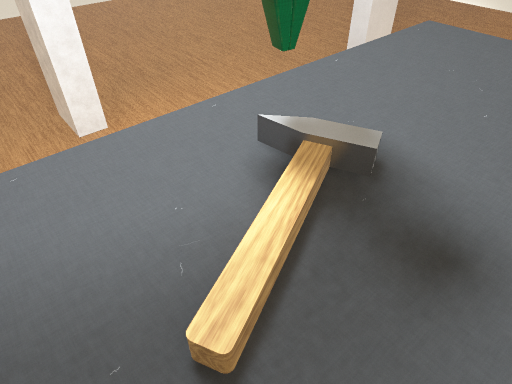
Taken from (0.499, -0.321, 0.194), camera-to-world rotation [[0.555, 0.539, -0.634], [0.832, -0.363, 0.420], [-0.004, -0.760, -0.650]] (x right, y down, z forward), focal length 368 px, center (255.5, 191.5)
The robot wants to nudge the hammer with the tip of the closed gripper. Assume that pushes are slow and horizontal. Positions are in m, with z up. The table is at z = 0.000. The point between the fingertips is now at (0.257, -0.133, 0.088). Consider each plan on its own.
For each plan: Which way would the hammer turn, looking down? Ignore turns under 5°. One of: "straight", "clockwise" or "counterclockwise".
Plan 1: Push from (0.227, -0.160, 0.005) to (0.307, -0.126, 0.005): straight
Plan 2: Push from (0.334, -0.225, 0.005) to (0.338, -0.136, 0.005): counterclockwise
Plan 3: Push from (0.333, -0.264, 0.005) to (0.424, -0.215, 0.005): counterclockwise
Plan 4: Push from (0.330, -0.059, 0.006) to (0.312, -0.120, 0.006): clockwise
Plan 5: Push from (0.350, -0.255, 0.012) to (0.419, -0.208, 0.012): counterclockwise
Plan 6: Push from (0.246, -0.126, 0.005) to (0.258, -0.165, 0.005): counterclockwise
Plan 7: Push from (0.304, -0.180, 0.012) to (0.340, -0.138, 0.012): counterclockwise
